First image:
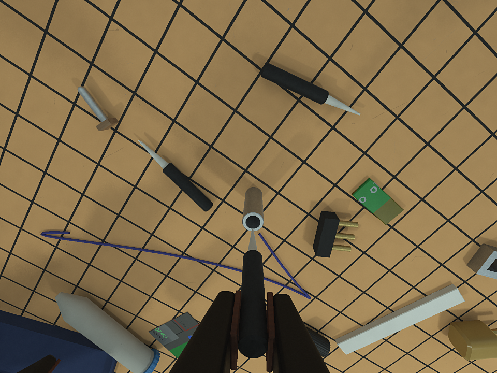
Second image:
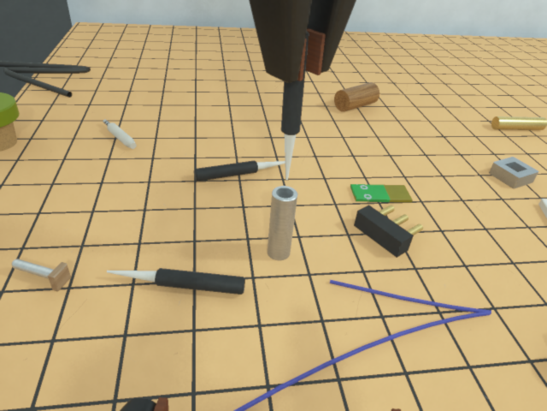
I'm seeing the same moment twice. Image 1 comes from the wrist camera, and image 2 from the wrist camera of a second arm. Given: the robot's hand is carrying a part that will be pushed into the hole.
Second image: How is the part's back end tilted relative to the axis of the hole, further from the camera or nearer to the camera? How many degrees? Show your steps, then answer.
If it were straight, the part would be seen about 56° from end-on
It's seen about 59° from end-on
Its back end leans 59 - 56 = 3° further from the camera, so its leading end points nearer to the camera
Answer: 3° further
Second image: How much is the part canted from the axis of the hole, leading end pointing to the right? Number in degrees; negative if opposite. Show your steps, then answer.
Leading end at (286, 179)
50 mm back along its center line: (293, 88)
If it were straight, that would be at (296, 90)
The difference has a component of 2.8 px to the left
At about 2.13 px/mm, that's 2.8 / 2.13 = 1.3 mm
Its back end leans asin(1.3 / 50) = 1° that way, so its leading end points to the right
Answer: 1
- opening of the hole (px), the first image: (252, 222)
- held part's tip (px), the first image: (252, 230)
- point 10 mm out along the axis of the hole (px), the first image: (252, 230)
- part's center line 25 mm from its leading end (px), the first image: (252, 254)
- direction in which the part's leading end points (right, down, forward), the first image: [0.00, -0.30, 0.95]
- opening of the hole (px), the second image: (284, 192)
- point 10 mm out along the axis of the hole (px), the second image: (286, 177)
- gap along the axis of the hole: 9.1 mm
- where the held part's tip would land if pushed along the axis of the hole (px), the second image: (285, 193)
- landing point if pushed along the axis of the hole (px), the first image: (252, 222)
